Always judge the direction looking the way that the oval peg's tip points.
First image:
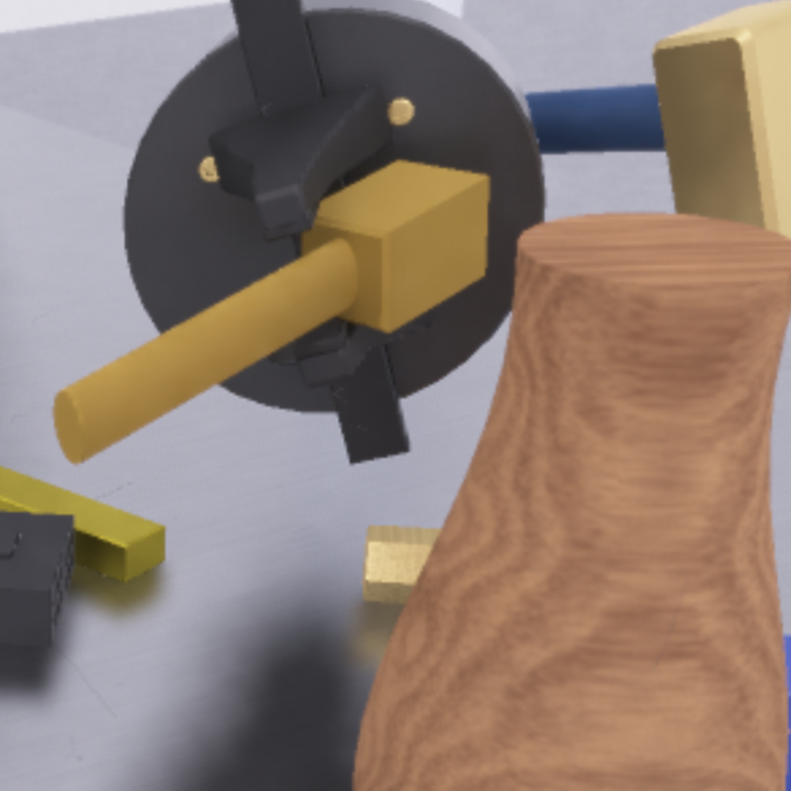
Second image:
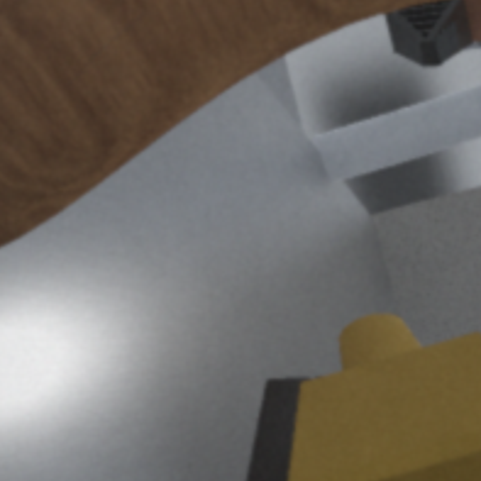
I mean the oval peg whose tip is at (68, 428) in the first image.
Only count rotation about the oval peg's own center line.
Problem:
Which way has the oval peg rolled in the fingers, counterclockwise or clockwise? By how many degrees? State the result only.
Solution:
Counterclockwise, 16.0°
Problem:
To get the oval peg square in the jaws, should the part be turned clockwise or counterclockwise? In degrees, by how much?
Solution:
Clockwise, 16.0°
